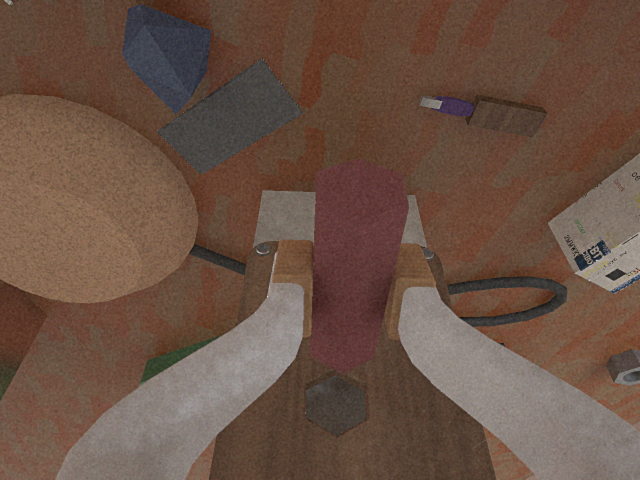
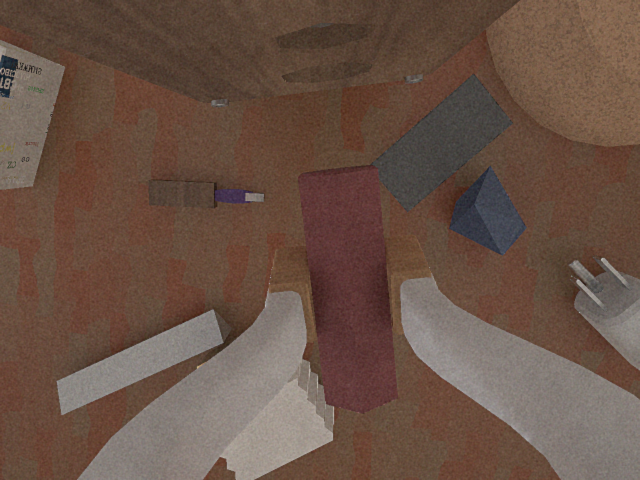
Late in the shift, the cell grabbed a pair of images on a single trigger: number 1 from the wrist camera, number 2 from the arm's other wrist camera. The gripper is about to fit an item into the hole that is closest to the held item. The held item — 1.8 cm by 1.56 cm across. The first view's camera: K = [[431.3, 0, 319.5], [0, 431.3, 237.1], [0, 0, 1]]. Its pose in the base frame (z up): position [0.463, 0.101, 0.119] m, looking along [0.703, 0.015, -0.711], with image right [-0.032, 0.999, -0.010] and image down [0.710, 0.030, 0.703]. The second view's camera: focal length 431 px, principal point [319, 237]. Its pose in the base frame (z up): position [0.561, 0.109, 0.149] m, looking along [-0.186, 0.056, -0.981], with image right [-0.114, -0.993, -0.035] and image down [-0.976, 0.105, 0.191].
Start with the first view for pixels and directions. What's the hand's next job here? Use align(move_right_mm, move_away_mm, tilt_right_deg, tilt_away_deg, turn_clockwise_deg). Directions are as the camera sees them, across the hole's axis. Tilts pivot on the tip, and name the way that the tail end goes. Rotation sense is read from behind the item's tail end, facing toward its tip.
align(0.5, -3.8, 0, 0, 0)
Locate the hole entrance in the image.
[336, 399]
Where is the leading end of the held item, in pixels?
[341, 342]
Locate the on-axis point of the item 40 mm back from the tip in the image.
[355, 227]
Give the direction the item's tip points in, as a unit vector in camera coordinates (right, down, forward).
[-0.03, 0.71, 0.70]
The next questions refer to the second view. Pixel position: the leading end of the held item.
[337, 169]
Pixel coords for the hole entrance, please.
[323, 40]
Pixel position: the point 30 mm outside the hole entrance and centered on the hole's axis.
[340, 201]
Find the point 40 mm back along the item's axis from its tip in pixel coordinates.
[356, 351]
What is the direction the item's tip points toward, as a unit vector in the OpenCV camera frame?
[-0.11, -0.98, -0.19]
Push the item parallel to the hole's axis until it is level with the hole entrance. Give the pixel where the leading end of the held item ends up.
[324, 45]
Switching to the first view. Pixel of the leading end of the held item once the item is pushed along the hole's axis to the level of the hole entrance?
[335, 386]
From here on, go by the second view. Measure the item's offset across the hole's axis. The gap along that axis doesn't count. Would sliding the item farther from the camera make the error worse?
Yes
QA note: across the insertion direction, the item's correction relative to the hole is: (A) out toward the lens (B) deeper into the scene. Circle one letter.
A
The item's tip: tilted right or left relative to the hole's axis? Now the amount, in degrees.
0.0 degrees
